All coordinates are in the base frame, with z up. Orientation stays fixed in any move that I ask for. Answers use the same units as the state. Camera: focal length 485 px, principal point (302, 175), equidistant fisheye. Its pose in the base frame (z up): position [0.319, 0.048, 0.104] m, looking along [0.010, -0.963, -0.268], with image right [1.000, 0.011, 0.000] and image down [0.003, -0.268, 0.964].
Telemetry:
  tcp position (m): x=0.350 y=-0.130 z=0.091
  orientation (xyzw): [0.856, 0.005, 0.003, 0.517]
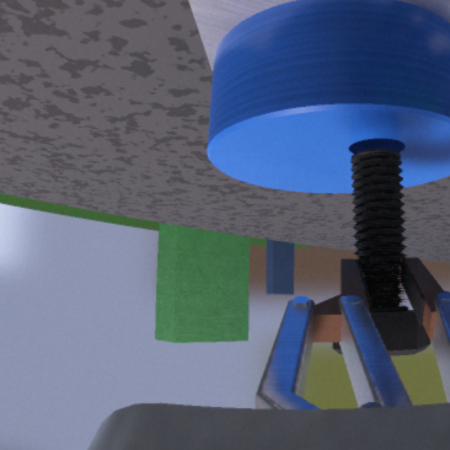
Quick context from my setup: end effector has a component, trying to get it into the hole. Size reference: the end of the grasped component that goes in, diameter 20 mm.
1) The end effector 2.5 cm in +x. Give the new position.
x=0.375 y=-0.130 z=0.091

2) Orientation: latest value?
[0.856, 0.005, 0.003, 0.517]
